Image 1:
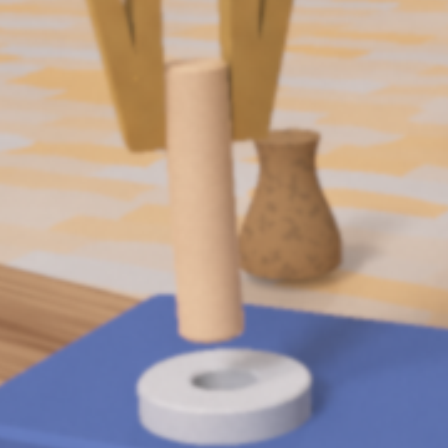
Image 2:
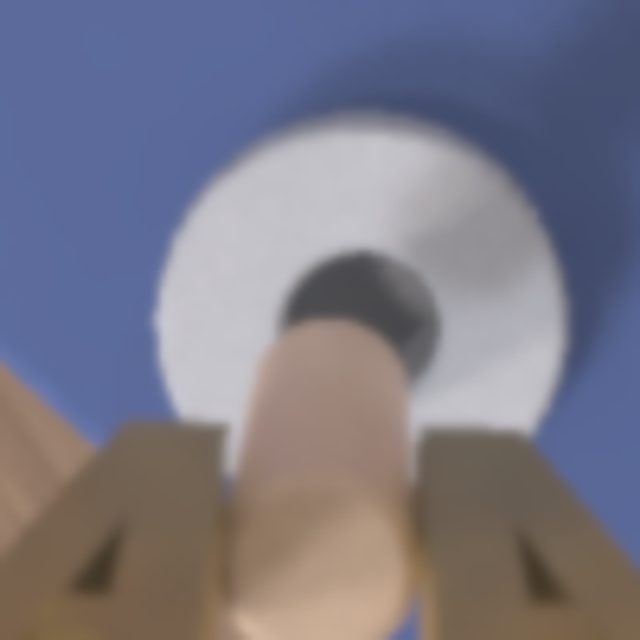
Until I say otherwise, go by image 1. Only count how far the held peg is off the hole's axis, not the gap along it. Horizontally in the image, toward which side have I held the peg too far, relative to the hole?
The left.
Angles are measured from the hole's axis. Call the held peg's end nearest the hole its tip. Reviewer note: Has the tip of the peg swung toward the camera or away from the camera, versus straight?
The tip has swung 3° toward the camera.
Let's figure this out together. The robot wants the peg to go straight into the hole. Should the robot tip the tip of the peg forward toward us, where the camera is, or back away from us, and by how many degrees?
Back away from us, 3 degrees.
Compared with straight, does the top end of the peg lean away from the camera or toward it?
away
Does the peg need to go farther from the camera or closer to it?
Farther from the camera, by 2 mm.
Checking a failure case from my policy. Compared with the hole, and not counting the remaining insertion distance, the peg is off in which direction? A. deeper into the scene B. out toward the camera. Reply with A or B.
B
